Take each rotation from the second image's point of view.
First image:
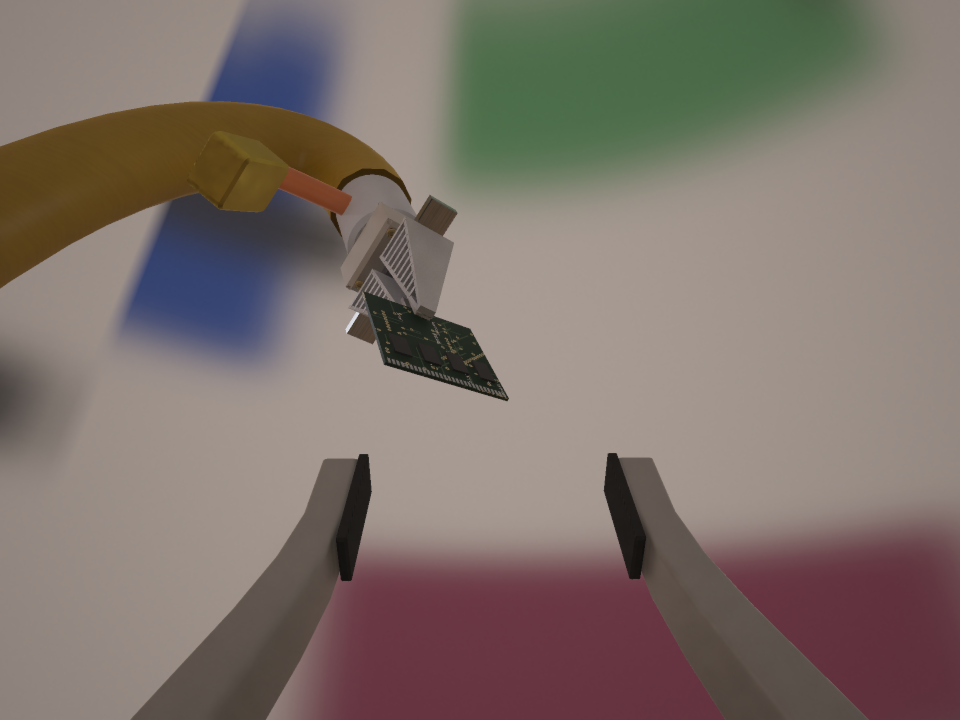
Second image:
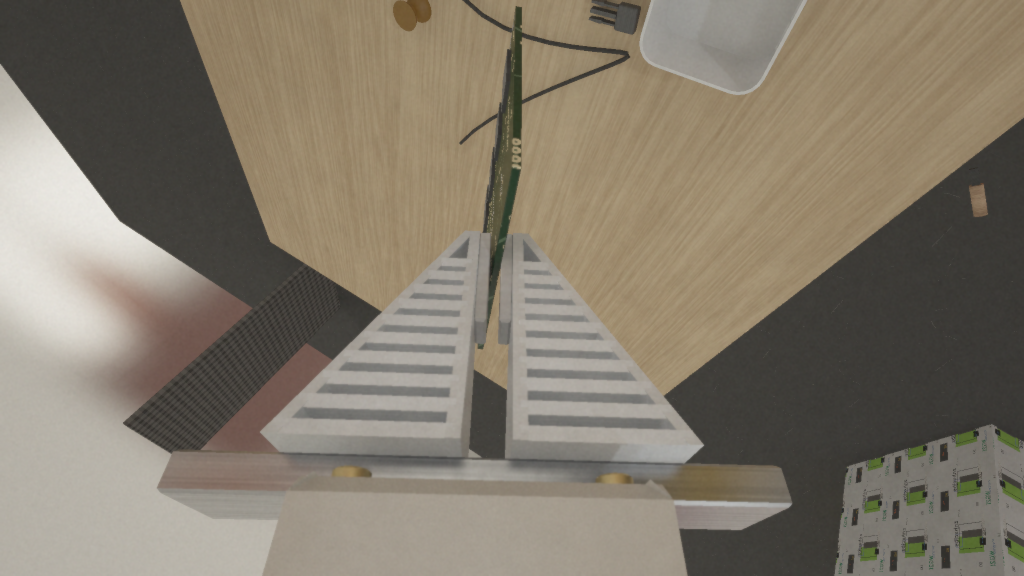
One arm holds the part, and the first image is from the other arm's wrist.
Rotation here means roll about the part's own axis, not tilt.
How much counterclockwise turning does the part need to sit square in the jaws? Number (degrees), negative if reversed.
5.8
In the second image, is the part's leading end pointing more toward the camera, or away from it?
Away
